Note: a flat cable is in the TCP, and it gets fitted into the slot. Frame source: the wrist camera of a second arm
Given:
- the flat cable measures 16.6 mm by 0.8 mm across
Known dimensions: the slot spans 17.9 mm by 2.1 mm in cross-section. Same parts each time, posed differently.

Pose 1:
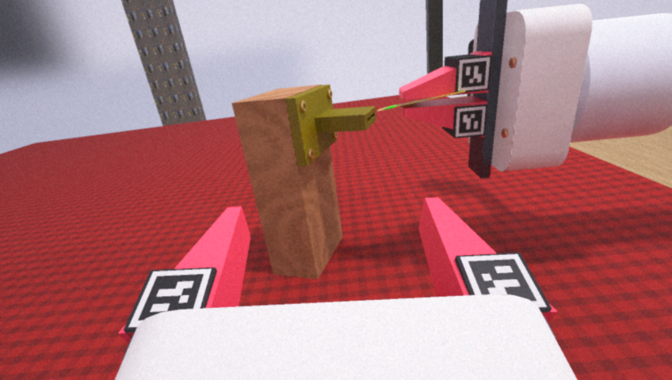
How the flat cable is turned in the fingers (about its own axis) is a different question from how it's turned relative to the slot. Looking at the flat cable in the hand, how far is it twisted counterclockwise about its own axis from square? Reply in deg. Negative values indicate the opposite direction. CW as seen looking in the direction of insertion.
-6
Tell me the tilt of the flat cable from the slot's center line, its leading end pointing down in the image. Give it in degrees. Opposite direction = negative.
8
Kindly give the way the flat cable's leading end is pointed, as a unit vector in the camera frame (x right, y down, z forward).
[-0.89, 0.10, 0.45]

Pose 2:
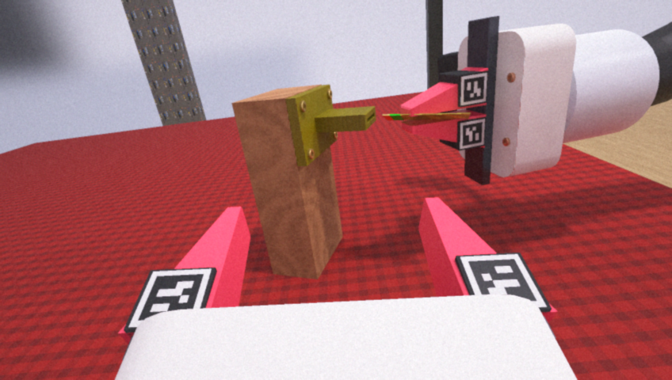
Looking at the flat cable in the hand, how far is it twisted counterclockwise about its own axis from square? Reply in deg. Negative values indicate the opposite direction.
-22
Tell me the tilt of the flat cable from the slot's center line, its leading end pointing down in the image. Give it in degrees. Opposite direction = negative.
-2
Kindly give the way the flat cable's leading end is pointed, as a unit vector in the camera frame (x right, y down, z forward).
[-0.94, -0.05, 0.32]
